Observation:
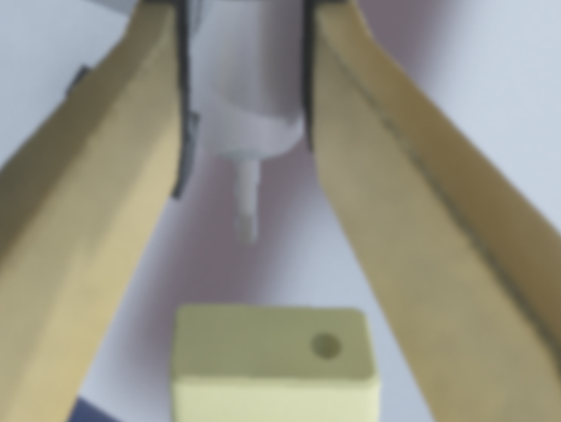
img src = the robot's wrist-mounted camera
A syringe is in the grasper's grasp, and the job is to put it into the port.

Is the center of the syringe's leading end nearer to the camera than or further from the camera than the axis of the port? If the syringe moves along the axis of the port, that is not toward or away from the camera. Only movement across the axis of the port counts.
further
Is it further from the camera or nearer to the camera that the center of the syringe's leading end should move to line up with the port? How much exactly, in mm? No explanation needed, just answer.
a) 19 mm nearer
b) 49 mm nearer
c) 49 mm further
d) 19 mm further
a
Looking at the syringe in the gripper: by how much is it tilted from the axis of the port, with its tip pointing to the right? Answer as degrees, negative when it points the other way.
0
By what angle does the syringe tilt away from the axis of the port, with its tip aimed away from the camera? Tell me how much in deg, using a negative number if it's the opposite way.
0
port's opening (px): (325, 345)
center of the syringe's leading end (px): (246, 238)
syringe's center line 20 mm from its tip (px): (245, 131)
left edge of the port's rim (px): (310, 344)
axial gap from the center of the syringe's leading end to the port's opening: 1 mm
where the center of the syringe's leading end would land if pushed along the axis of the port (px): (246, 243)
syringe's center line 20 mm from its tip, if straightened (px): (245, 132)
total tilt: 0°
